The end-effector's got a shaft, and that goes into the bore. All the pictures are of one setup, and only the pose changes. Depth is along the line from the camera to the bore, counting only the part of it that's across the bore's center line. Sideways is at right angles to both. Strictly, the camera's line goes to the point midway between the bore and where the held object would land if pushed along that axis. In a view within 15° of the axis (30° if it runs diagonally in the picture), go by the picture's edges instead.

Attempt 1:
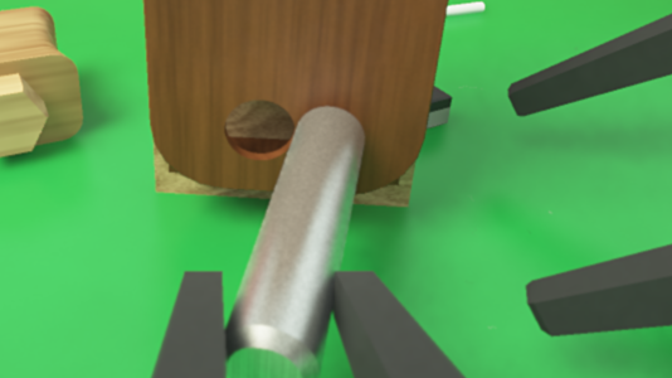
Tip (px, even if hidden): (331, 131)

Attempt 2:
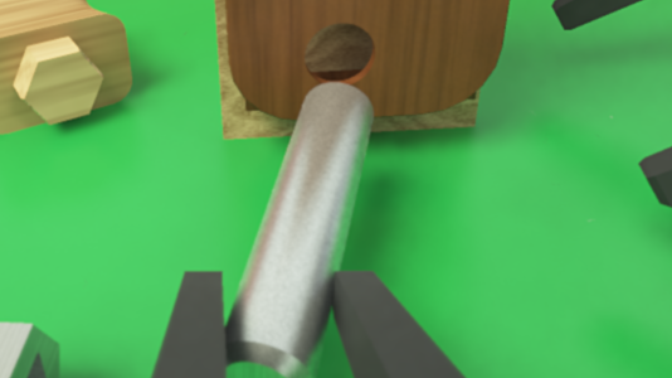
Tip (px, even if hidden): (339, 105)

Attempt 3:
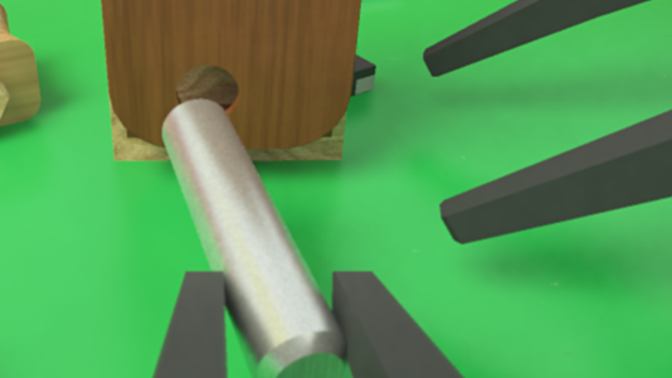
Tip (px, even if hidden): (193, 123)
